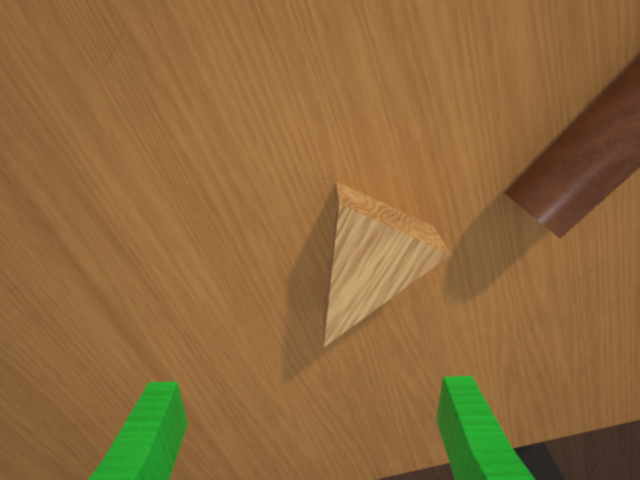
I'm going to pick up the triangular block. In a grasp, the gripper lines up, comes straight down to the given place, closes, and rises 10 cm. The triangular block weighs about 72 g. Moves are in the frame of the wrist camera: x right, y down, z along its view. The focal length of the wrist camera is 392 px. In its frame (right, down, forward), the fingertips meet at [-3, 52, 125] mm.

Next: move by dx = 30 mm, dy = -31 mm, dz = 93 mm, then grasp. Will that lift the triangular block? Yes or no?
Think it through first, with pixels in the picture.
Open fingertips: [295, 279] and [442, 276]
Their height above the table: 43 mm
Way in: clear.
Between the pads: nothing. They close 6 mm short of it.
Answer: No
